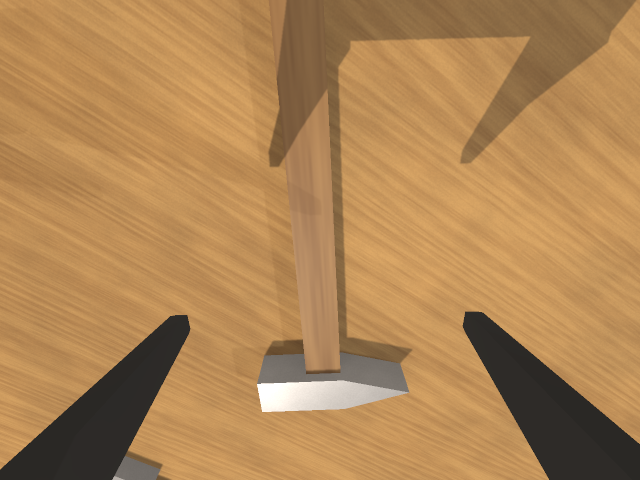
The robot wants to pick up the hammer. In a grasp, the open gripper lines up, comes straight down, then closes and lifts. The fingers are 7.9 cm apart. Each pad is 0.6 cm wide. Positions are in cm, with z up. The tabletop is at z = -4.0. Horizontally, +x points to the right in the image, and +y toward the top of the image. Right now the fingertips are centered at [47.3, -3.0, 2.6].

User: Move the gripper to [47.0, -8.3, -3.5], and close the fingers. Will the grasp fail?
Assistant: No

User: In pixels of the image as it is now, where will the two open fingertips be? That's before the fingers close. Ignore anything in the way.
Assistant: [245, 334] and [391, 332]

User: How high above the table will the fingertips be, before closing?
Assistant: 0.5 cm

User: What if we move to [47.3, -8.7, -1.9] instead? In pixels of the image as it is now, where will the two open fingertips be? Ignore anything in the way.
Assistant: [244, 362] and [403, 361]

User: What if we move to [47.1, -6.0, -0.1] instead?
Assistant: [222, 341] and [414, 339]

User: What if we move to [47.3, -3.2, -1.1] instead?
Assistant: [227, 269] and [422, 267]
